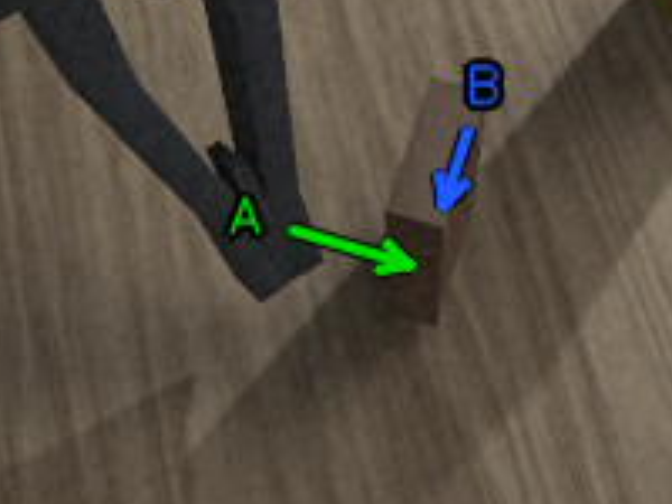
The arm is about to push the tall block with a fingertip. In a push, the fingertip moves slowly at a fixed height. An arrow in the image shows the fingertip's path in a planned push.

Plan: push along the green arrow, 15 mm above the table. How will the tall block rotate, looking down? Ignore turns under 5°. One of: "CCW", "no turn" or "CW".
CCW
